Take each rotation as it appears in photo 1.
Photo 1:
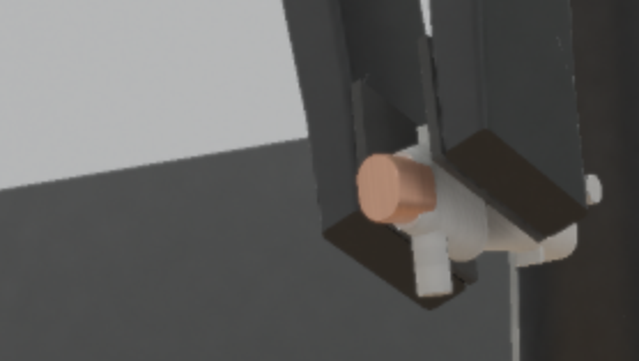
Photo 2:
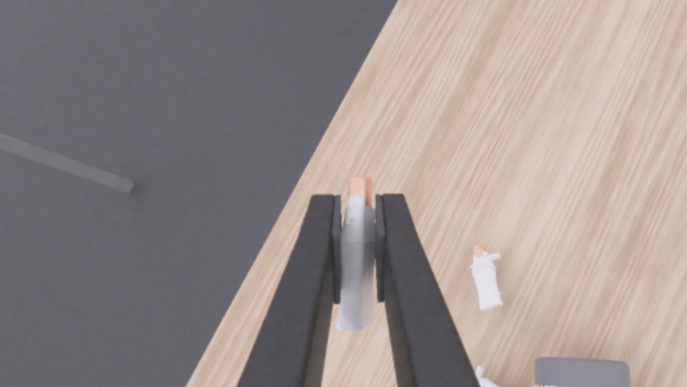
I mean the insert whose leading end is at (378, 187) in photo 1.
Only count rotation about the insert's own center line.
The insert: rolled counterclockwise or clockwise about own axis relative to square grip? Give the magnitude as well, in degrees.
Clockwise, 20.2°
